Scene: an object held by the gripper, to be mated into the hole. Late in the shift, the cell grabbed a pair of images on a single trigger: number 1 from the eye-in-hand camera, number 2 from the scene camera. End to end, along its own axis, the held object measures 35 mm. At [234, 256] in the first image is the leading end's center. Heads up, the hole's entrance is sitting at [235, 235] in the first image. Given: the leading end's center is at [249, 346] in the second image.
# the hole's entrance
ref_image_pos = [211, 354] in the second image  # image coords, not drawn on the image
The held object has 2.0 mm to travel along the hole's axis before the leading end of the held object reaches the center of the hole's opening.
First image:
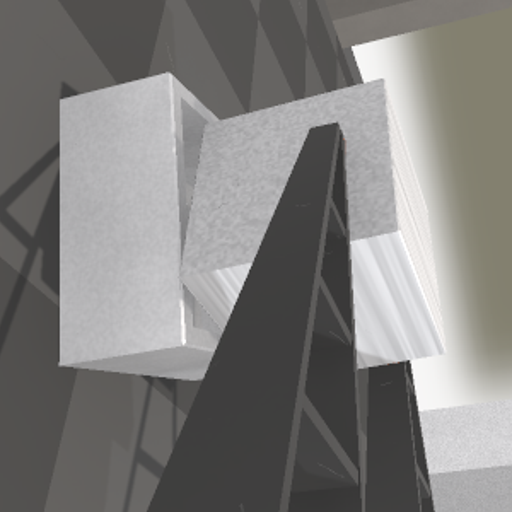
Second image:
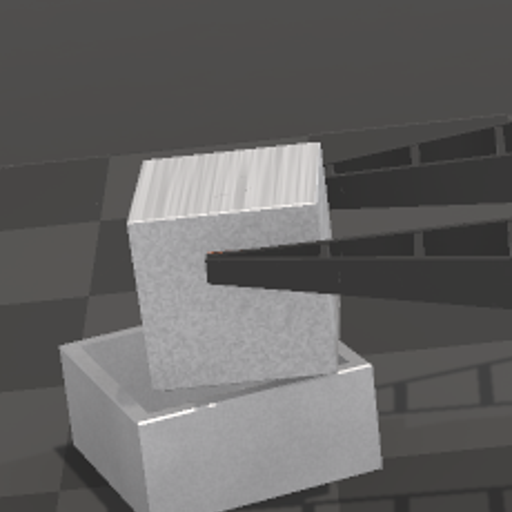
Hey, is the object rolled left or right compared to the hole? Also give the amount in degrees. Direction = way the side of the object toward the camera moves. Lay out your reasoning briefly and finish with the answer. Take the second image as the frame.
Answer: Across its leading end, its midline runs from [160, 356] to [339, 337]
Matched to the hole, that would run from [165, 370] to [331, 324]
So it's rolled about 24° left
Final answer: left, 24°

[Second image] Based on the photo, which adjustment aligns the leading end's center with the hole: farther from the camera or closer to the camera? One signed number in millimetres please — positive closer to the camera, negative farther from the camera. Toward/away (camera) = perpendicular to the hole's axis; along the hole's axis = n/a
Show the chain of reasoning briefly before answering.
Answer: The second image: leading end at [249, 346], hole at [211, 354]
The first image: leading end at [234, 256], hole at [235, 235]
Let g be the gap along the axis, d the offset away from the second image's camera, and s the offset to the right in the second image
s ≈ 7.6 mm
In the second image it looks 0.5 mm out along the axis: 0.93 g + 0.37 d = 0.5
In the first image it looks 3.8 mm across the axis (down is positive): 0.61 d + 0.8 s = 3.8
Solving: g = 2.0 mm, d = -3.7 mm
Final answer: -3.7
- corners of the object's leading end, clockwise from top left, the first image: [203, 124], [273, 241], [265, 385], [177, 278]
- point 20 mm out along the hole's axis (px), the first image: [331, 216]
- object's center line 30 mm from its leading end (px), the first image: [389, 222]
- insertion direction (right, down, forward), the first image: [-0.96, 0.18, 0.20]
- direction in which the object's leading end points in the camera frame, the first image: [-0.96, 0.21, 0.20]
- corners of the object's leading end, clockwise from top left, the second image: [166, 321], [340, 303], [337, 374], [153, 392]
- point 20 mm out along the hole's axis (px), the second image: [200, 259]
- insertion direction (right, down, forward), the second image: [0.10, 0.92, 0.37]
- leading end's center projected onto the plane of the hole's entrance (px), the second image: [250, 356]
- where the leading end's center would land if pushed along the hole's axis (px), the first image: [224, 258]
